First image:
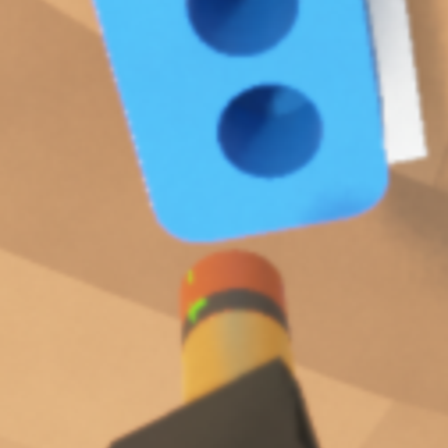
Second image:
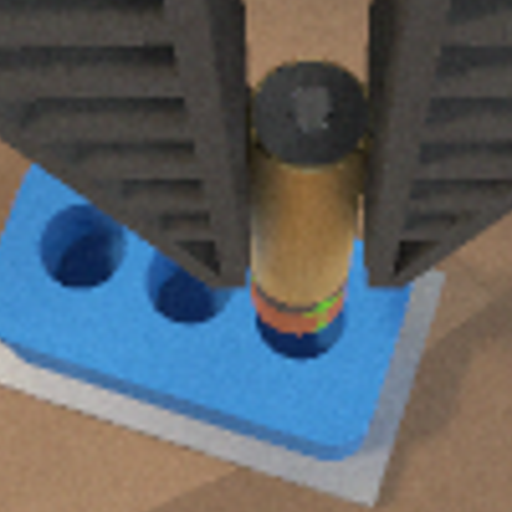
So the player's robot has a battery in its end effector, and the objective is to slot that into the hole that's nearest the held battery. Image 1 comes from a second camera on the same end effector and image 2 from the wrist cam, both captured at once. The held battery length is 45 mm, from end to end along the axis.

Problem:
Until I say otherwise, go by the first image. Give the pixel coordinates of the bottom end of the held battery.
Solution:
(231, 291)
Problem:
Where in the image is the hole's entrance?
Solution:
(269, 132)
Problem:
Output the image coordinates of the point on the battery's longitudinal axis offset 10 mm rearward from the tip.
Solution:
(236, 352)
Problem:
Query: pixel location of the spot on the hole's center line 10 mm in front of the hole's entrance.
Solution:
(267, 180)
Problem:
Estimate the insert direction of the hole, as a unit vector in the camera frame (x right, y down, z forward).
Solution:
[0.10, -0.72, 0.69]
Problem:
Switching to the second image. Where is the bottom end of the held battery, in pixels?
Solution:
(297, 290)
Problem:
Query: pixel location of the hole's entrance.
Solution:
(300, 315)
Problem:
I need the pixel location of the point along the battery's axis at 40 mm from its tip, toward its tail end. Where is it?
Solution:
(309, 133)
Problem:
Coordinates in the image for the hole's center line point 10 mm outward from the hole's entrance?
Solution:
(300, 296)
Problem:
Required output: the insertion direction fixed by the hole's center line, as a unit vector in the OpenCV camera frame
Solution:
[0.00, 0.23, 0.97]
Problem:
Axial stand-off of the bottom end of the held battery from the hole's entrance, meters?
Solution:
0.028 m
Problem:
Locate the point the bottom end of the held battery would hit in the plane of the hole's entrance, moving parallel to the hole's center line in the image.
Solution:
(299, 342)
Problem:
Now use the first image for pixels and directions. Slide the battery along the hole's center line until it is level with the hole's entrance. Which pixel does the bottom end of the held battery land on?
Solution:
(240, 145)
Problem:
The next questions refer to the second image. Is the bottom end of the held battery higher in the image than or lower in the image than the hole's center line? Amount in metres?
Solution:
Lower, 0.004 m
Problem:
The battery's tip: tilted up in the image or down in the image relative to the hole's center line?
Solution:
Down
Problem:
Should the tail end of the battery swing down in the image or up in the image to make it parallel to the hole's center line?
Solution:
Down
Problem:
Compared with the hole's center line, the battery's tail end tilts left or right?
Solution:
Right
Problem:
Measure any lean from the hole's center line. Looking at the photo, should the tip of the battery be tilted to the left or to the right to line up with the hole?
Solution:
To the right.
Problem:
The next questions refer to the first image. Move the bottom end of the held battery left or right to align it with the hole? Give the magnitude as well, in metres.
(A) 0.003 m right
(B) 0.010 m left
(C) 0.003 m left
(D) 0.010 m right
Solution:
A
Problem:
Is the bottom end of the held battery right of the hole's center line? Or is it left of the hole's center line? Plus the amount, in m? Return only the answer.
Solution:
Left, 0.003 m
